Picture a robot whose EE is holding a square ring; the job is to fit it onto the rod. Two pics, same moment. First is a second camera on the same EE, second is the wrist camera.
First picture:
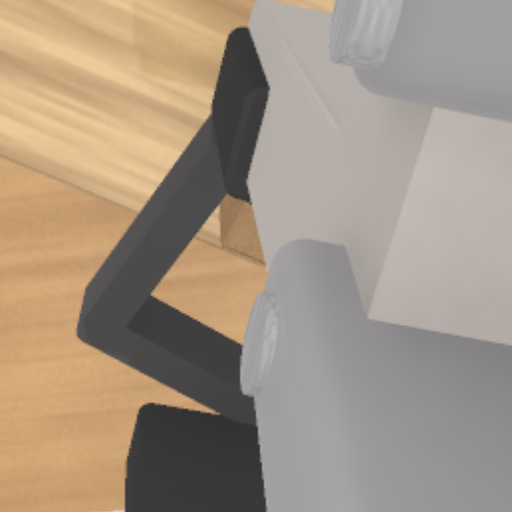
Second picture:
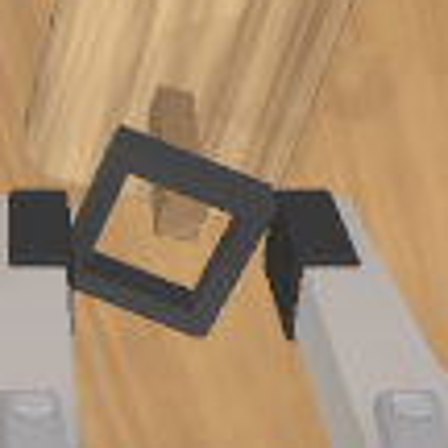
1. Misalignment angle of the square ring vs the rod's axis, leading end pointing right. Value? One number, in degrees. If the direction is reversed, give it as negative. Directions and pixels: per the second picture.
4.4
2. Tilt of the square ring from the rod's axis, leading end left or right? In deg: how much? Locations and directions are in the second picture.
Right, 4.4°
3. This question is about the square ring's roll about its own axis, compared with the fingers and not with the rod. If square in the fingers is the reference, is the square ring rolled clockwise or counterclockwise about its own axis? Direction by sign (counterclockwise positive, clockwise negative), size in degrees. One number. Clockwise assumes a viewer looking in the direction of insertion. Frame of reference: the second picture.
-20.0
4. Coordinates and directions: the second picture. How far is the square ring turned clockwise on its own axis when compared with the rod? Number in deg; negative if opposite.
7.1
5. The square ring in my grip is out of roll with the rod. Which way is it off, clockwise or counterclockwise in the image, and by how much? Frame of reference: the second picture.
Clockwise, by 7.1°.
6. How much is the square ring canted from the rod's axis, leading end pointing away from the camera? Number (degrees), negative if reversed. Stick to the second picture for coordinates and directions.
2.2
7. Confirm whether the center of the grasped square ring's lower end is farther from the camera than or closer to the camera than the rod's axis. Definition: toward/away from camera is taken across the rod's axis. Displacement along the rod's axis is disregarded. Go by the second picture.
Closer
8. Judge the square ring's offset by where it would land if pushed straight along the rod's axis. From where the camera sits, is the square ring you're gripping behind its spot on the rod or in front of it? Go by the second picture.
In front
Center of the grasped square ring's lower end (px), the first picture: (256, 265)
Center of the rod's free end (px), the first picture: (267, 235)
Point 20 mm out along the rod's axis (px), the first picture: (282, 353)
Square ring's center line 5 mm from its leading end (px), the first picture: (256, 295)
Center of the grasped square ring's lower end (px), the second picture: (163, 222)
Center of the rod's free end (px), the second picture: (181, 222)
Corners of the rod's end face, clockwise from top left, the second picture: (169, 202), (204, 211), (193, 240), (159, 232)
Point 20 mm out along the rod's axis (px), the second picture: (188, 296)
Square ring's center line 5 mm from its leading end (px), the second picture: (161, 239)
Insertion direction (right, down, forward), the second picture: [0.07, -0.52, 0.85]
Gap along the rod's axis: 0.1 cm
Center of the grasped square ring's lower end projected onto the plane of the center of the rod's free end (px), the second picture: (162, 218)
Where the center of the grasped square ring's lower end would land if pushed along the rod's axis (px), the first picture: (255, 258)
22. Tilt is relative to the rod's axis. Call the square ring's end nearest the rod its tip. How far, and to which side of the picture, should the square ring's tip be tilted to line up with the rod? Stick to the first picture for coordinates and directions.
3.1° to the left
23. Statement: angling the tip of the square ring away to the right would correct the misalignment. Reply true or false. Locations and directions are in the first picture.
false
